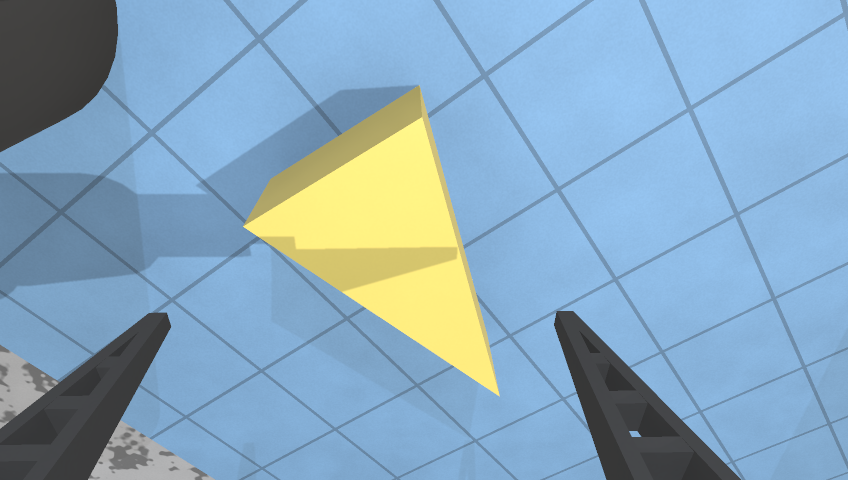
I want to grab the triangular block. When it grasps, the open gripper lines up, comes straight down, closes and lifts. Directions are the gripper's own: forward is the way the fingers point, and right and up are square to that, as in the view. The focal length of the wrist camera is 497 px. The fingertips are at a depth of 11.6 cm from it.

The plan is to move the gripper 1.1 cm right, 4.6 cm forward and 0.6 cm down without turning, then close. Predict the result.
It's held firmly, and lifts cleanly.

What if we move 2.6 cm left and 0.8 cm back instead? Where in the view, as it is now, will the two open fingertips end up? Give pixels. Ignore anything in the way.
[30, 343] and [446, 340]

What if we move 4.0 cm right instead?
[341, 319] and [718, 317]
